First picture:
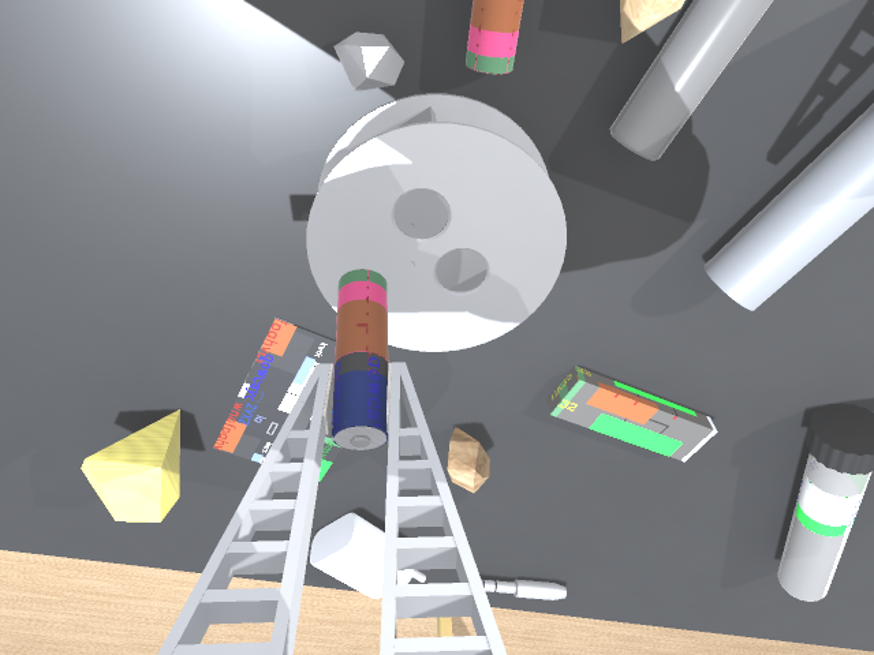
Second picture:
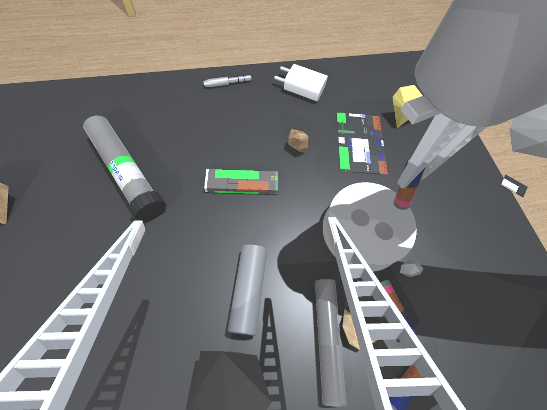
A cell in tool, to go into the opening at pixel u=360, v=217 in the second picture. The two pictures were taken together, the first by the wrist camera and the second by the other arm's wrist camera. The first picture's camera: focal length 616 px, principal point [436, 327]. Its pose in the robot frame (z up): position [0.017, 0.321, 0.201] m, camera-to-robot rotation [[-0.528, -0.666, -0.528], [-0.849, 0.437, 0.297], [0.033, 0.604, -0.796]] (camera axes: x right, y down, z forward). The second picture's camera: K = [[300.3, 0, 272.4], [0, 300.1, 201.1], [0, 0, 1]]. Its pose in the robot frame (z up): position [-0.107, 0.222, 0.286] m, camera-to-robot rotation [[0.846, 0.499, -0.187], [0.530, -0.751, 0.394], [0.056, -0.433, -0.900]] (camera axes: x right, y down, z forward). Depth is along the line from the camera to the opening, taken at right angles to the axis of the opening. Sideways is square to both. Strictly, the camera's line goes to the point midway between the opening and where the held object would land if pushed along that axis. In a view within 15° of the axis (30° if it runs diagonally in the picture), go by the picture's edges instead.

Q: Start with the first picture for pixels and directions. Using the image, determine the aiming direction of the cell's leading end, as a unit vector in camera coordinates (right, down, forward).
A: [-0.06, -0.81, 0.58]

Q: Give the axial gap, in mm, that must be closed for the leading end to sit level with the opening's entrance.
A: 20.1 mm

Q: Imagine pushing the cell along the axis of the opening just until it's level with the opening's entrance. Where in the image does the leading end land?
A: [366, 249]

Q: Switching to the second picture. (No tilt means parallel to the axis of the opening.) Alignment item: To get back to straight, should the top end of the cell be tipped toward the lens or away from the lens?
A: The top end should be tipped 4.0° toward the lens.

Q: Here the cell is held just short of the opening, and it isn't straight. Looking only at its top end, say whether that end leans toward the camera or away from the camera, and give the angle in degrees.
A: Away from the camera, 4.0°

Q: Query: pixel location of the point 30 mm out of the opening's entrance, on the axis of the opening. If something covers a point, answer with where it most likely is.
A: [371, 203]

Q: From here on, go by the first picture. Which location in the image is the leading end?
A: [362, 284]

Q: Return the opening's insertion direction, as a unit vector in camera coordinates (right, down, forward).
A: [-0.03, -0.60, 0.80]

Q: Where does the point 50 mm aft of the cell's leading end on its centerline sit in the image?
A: [360, 439]

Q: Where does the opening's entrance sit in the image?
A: [461, 272]

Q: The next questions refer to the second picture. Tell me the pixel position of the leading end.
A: [401, 203]

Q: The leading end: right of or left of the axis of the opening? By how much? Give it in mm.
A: right, 18.6 mm

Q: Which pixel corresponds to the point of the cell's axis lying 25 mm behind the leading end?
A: [408, 185]

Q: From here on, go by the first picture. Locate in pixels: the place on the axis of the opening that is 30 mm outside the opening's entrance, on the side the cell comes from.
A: [468, 327]

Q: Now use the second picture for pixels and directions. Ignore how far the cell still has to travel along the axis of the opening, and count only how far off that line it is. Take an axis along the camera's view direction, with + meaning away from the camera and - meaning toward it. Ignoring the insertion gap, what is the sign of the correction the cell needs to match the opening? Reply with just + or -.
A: -

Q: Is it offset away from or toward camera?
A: Away

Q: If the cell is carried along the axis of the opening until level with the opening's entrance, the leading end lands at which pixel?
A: [392, 212]

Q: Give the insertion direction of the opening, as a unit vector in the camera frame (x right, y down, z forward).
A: [-0.06, 0.43, 0.90]

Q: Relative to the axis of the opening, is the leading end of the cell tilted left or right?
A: right

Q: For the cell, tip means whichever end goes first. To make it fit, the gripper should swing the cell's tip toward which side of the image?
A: Left

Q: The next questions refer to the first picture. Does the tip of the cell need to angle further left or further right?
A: Further right

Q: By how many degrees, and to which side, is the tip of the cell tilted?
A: 1.8° to the left
